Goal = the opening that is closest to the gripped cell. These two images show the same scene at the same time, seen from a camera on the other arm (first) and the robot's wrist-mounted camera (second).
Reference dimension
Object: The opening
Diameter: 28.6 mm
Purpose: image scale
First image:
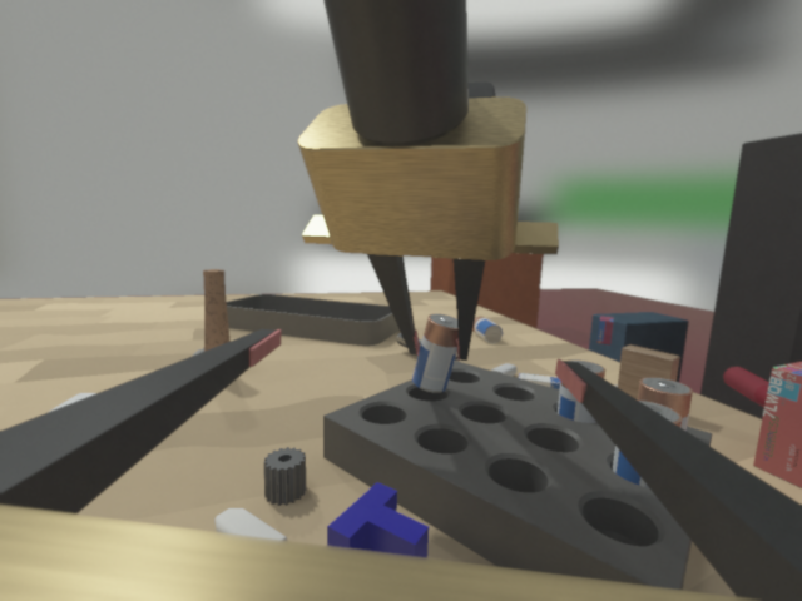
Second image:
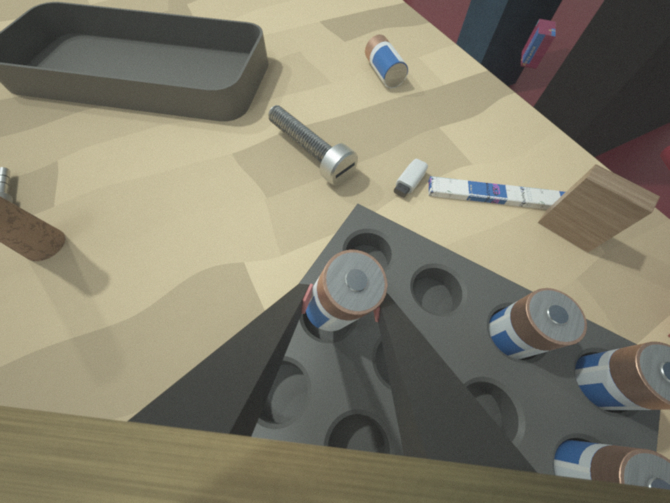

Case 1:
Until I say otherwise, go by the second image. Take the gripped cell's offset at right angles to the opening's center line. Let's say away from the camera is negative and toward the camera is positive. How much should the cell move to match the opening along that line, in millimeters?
+1.7 mm

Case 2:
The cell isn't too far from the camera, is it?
Yes, it is.

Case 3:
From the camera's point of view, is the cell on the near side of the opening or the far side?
The far side.

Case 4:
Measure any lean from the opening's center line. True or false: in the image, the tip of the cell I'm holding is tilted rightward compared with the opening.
False

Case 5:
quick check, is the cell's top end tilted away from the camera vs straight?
no

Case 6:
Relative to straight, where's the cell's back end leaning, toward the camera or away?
It's leaning toward the camera.

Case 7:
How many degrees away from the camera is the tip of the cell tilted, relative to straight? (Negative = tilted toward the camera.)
6°
